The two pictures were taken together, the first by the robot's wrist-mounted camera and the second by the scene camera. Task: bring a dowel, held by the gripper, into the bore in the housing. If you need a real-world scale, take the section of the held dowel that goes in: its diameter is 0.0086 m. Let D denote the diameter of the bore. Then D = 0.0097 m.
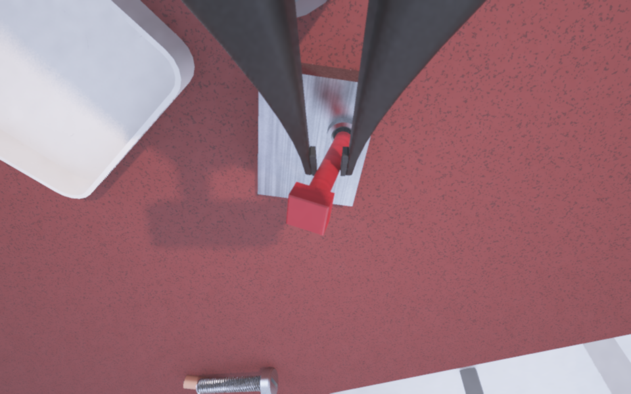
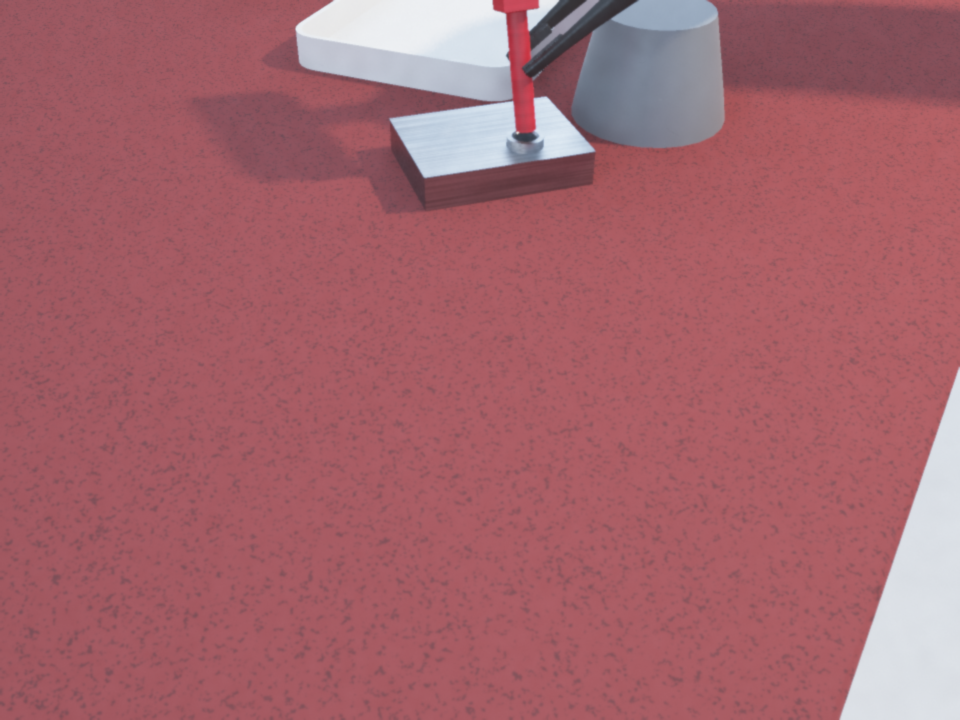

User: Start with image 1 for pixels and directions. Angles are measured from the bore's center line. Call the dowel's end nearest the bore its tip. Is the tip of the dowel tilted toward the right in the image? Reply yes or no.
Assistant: yes
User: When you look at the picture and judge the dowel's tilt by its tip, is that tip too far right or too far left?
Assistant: The tip is too far right.
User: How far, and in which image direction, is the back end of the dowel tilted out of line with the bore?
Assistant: 14° to the left
